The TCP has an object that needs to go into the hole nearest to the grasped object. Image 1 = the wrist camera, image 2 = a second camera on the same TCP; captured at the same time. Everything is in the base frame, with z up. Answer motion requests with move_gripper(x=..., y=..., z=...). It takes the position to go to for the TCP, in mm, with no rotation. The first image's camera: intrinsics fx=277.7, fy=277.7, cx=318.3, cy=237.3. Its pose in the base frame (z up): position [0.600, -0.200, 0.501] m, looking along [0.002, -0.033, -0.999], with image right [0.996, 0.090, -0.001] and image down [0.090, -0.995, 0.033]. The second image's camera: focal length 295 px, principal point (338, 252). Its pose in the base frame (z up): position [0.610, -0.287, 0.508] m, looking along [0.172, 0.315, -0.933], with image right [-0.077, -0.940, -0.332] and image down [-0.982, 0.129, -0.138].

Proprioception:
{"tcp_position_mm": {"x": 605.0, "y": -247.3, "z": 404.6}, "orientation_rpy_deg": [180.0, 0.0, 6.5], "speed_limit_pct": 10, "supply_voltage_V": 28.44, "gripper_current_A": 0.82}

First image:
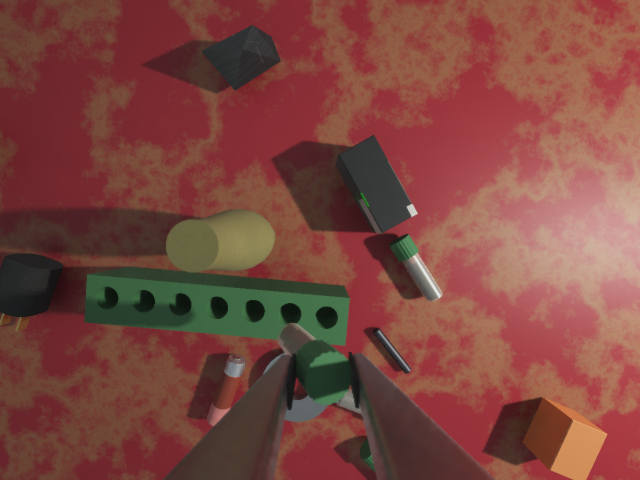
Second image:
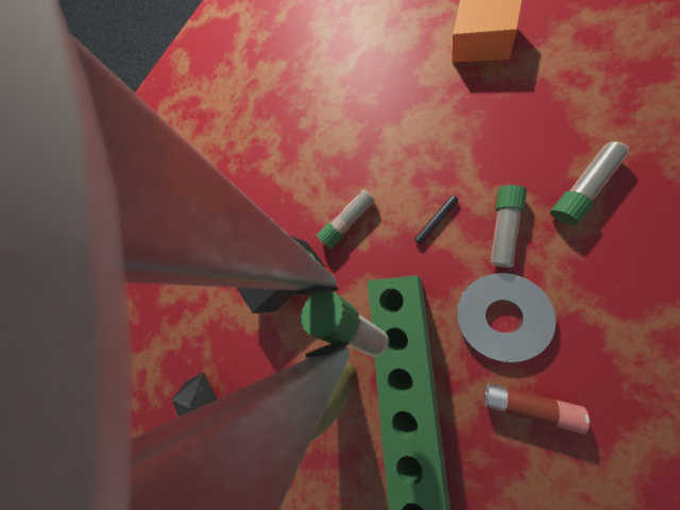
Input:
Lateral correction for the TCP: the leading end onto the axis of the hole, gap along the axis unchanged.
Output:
move_gripper(x=600.7, y=-249.8, z=404.6)
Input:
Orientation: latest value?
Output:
[180.0, 0.0, 6.5]
